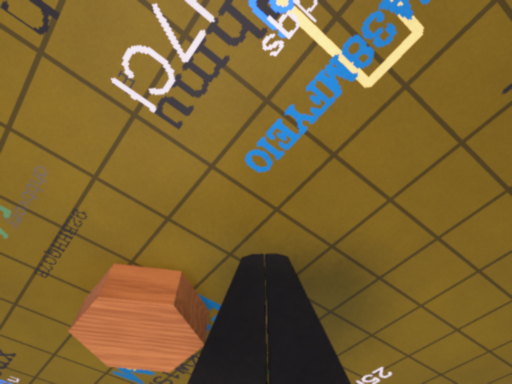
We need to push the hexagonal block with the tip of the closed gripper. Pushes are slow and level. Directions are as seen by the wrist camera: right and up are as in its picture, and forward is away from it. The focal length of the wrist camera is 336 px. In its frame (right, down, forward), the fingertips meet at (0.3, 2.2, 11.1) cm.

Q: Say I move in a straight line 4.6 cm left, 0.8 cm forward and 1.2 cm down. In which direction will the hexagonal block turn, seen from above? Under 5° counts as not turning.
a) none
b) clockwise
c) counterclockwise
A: c

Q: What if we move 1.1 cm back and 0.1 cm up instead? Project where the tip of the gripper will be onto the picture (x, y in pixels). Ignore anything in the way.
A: (265, 261)

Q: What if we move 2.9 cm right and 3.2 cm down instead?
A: (350, 353)
